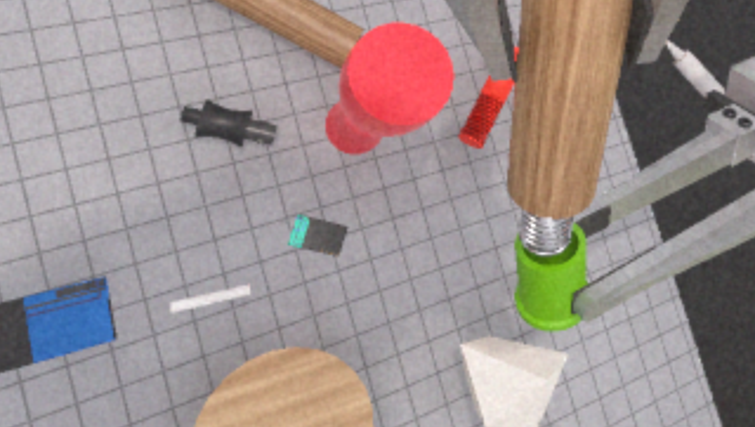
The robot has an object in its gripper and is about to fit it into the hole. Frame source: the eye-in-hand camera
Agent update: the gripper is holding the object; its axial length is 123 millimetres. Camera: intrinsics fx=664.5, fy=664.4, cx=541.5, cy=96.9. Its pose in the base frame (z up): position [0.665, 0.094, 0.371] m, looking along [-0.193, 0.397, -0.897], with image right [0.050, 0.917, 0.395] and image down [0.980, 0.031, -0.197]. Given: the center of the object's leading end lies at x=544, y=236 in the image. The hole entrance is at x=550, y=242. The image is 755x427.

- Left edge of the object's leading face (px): x=520, y=235
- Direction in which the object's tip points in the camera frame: [-0.09, 0.77, 0.63]
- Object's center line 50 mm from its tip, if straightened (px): x=537, y=104
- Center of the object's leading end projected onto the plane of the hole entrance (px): x=544, y=238
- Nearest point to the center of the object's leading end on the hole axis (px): x=550, y=240
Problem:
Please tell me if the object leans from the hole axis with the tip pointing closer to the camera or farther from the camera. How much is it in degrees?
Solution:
Farther, 2 deg
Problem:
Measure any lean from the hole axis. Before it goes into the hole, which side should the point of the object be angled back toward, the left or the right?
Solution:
It should be angled back toward the right.
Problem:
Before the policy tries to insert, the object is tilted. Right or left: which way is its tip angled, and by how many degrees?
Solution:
Left, 7 degrees
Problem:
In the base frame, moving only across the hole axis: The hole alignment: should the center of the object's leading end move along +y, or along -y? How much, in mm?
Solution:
+y, 1.1 mm
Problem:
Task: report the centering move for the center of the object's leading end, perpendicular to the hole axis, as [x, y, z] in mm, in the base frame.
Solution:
[1.4, 1.1, 1.9]
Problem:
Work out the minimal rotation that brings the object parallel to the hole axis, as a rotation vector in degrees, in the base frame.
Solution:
[5, -4, 3]
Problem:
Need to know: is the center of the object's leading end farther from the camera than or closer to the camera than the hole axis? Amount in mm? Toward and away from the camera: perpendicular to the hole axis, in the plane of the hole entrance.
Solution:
Farther, 1.9 mm
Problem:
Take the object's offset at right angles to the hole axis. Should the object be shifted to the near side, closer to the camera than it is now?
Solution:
Yes
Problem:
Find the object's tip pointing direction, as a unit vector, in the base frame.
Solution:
[0.63, 0.19, -0.75]
